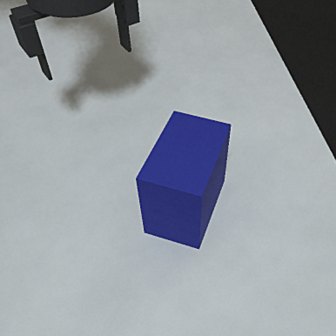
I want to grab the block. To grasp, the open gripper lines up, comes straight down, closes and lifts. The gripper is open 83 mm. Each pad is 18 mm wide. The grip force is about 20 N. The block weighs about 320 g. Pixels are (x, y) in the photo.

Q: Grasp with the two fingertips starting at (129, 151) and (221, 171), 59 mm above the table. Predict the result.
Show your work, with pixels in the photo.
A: Way in: clear.
The fingers overlap it by 20 mm from their tips.
Width at the pads: 52 mm
Once gripped, the pads press on it head-on.
Weight: about 320 g
Center of mass: (186, 179), 1 mm horizontally from the middle of where it's gripped
The pads can hold that.
Answer: It's held firmly, and lifts cleanly.
